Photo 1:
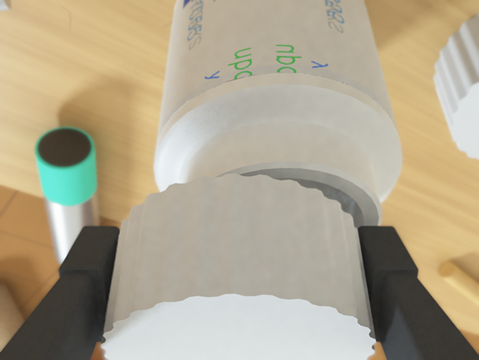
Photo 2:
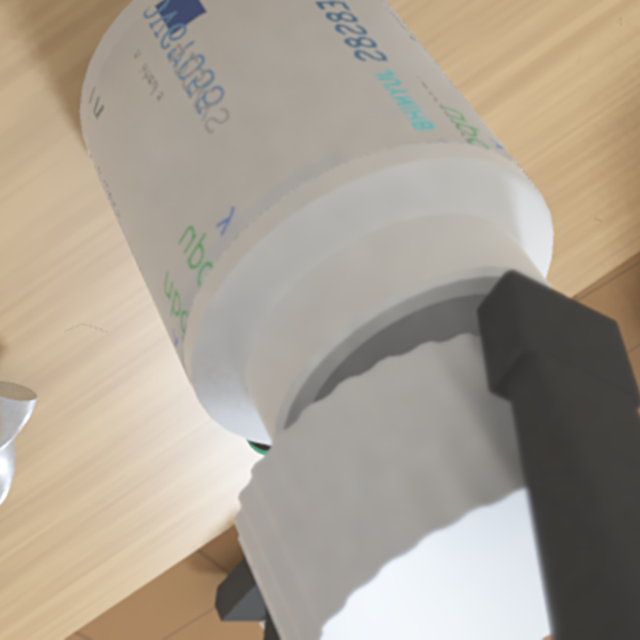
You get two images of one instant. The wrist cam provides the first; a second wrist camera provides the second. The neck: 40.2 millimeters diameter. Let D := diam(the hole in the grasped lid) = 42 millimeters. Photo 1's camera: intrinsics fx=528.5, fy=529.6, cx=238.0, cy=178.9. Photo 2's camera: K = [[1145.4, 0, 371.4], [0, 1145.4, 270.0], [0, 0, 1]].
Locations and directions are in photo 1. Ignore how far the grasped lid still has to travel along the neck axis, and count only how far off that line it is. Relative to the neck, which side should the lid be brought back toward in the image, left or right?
Right

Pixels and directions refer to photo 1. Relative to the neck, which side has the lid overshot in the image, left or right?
Left

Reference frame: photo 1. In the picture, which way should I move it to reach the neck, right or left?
right

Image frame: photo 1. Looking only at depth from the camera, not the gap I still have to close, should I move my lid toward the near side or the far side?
Toward the far side.
